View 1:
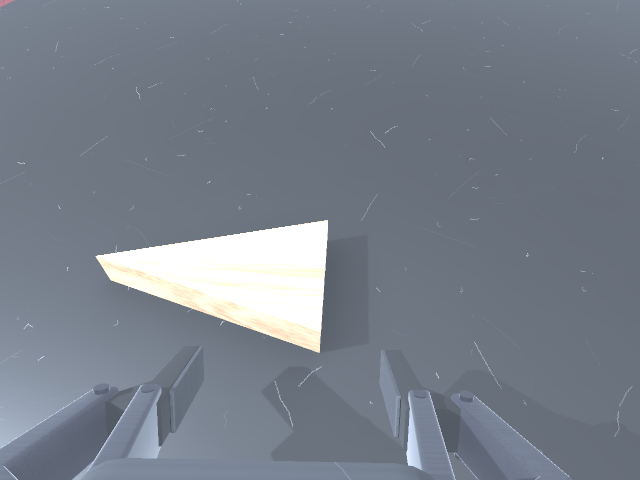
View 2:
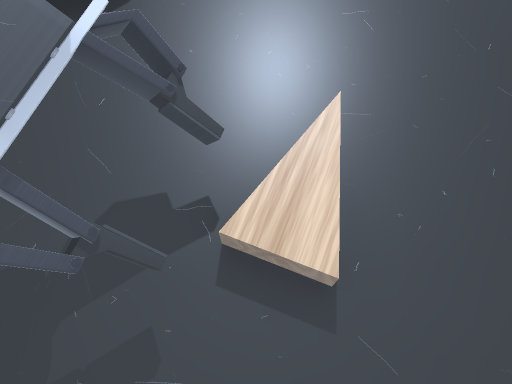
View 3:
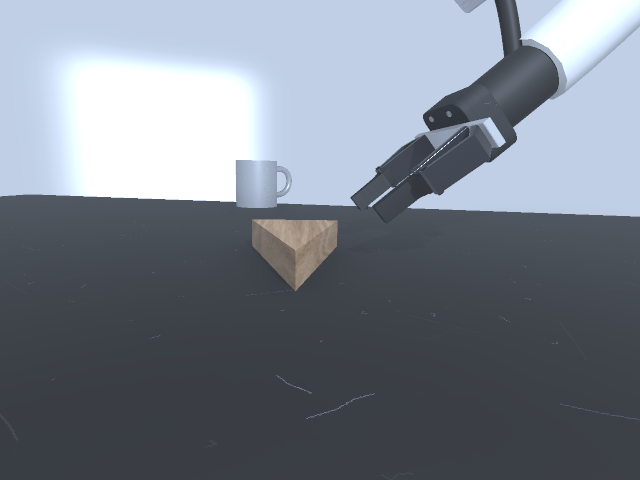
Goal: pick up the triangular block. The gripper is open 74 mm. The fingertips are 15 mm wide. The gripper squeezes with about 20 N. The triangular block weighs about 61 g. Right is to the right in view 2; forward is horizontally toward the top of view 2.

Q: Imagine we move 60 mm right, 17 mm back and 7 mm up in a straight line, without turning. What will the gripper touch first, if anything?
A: Nothing
